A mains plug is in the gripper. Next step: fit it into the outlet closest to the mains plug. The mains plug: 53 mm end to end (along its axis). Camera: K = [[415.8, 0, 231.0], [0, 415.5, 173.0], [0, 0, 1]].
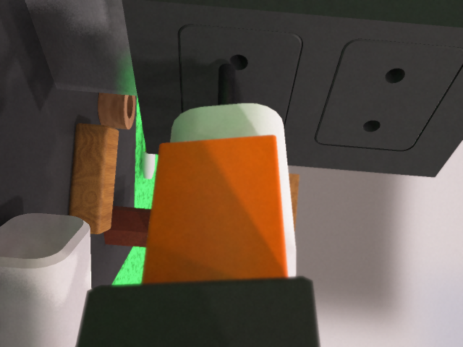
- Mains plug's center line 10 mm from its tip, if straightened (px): (229, 121)
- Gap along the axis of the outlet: 2 mm
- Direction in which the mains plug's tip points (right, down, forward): [0.00, -0.81, 0.59]
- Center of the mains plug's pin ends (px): (231, 95)
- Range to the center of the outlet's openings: 11.9 cm

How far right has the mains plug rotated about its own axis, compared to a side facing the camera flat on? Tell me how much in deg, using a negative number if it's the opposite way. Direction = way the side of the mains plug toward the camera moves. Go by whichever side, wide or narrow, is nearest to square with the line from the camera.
-7

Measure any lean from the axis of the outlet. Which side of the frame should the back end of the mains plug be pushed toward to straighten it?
Left
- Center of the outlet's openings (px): (236, 90)
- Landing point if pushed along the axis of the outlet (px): (231, 89)

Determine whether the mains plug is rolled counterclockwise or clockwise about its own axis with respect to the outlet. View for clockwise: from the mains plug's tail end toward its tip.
Counterclockwise

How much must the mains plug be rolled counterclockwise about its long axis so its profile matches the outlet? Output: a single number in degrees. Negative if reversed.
-10
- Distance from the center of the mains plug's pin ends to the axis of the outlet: 1 mm
